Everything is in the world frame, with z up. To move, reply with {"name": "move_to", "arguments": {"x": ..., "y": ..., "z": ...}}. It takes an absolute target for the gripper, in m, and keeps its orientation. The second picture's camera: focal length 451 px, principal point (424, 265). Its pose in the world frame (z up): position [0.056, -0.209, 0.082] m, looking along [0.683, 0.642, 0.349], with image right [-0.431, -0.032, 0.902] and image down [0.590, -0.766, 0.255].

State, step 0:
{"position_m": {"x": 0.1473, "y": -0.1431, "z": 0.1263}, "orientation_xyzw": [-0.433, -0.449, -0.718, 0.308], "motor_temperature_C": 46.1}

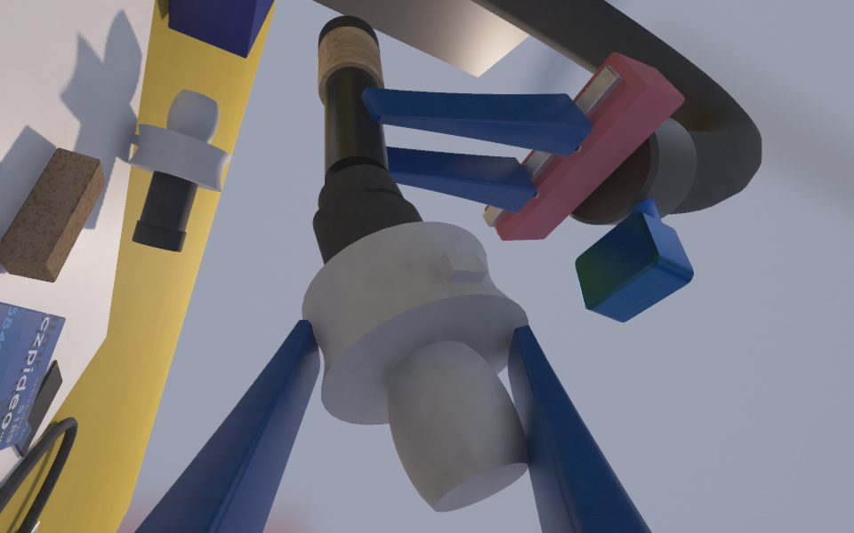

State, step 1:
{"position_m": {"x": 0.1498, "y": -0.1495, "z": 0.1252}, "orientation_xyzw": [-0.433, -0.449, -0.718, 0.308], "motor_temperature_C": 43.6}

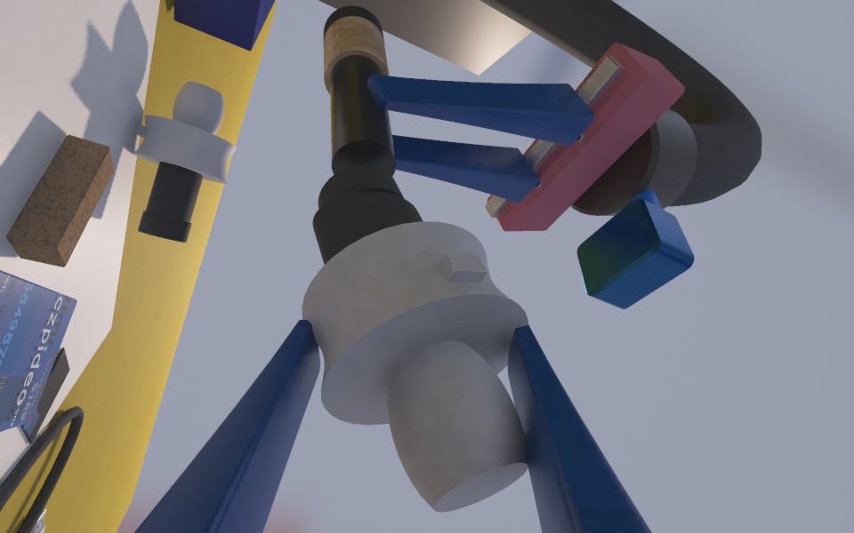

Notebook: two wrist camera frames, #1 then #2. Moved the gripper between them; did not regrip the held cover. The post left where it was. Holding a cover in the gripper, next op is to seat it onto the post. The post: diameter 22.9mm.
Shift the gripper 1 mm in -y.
{"name": "move_to", "arguments": {"x": 0.1498, "y": -0.1505, "z": 0.1252}}

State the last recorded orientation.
[-0.433, -0.449, -0.718, 0.308]
